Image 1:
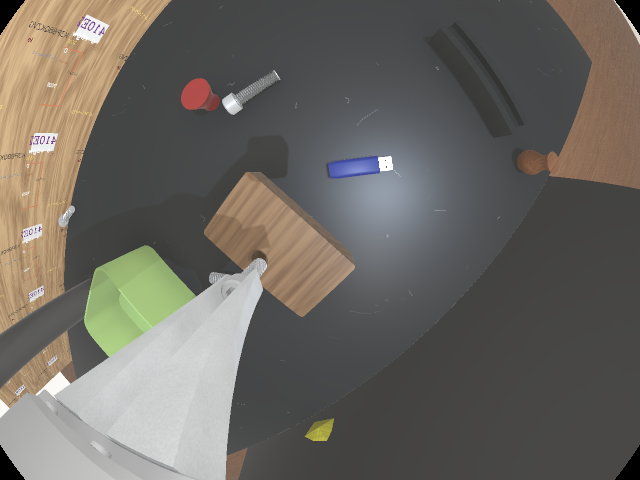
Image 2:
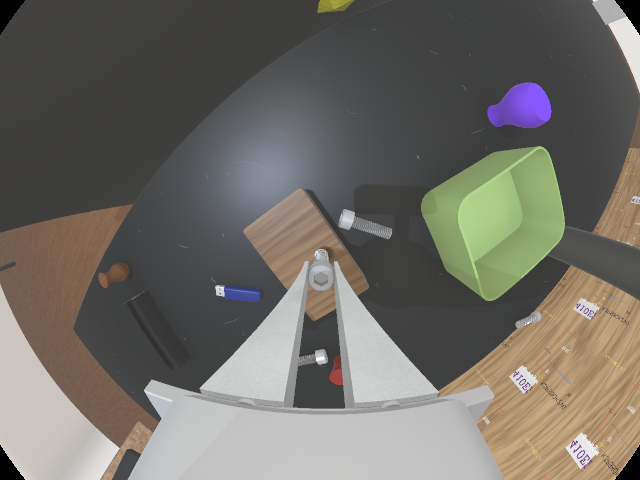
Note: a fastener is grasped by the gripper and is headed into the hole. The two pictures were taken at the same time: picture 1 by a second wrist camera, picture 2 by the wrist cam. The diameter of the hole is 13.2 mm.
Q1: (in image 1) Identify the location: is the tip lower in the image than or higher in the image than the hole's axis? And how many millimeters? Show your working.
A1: Tip at (259, 264), hole at (257, 259)
Gap along the axis ≈ 8.2 mm
Pushed straight in, it lands at (262, 261)
Its miss has a component of 1.8 px toward the bottom of the picture
Scale that way ≈ 1.15 px/mm
Offset = 1.8 / 1.15 = 1.6 mm
=> 1.6 mm lower
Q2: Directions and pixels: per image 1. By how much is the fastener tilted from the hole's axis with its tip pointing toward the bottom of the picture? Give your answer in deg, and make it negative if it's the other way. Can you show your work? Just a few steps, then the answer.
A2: Tip at (259, 264)
10 mm back along its center line: (256, 269)
If it were straight, that would be at (256, 269)
The difference has a component of 0.3 px toward the top of the picture
At about 1.24 px/mm, that's 0.3 / 1.24 = 0.2 mm
Its tail end leans asin(0.2 / 10) = 1° that way, so its tip points toward the bottom of the picture
=> 1
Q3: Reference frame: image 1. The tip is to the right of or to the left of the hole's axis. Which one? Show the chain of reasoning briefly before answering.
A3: Tip at (259, 264), hole at (257, 259)
Gap along the axis ≈ 8.2 mm
Pushed straight in, it lands at (262, 261)
Its miss has a component of 4.7 px to the right
Scale that way ≈ 1.16 px/mm
Offset = 4.7 / 1.16 = 4.1 mm
=> Right
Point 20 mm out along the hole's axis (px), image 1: (250, 268)
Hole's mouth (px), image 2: (325, 255)
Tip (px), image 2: (321, 255)
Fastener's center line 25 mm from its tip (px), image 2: (321, 264)
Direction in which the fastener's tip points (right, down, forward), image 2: [0.01, -0.24, 0.97]
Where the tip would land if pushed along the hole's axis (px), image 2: (321, 252)
